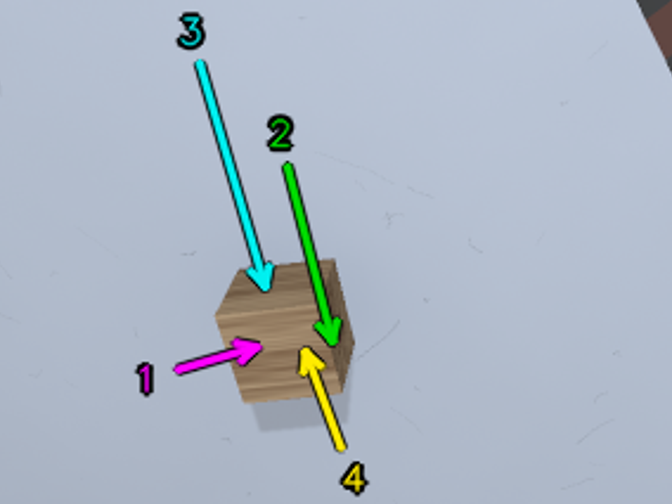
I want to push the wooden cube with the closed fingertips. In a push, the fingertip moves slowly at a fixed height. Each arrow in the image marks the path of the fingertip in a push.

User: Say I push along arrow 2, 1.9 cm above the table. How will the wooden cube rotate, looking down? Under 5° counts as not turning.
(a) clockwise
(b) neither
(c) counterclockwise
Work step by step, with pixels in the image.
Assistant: The push goes from (287, 166) to (332, 341).
In the image, it goes mostly down.
The center of mass is at (289, 330). Projected to the push's height, it's at (283, 345).
The push's line passes right of the center of mass.
Pushing down, right of the center of mass, turns it clockwise.
Answer: a
